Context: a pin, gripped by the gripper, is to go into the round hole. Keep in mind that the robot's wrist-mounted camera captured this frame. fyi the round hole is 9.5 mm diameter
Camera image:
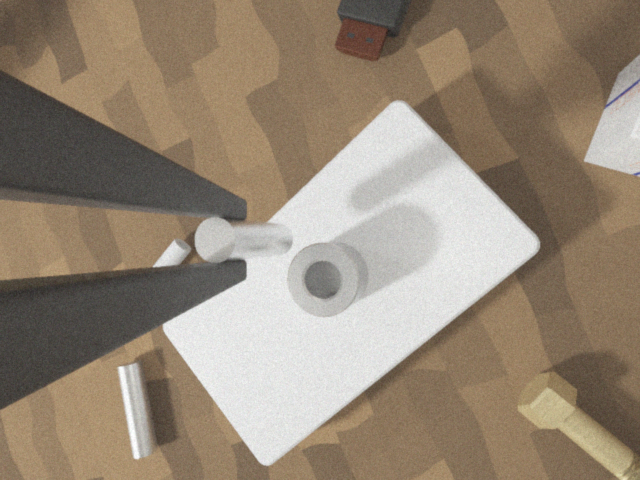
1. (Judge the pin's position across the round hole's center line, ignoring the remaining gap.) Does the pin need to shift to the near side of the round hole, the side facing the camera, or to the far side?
near

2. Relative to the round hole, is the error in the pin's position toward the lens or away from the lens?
Away from the lens

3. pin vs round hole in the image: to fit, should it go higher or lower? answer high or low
low
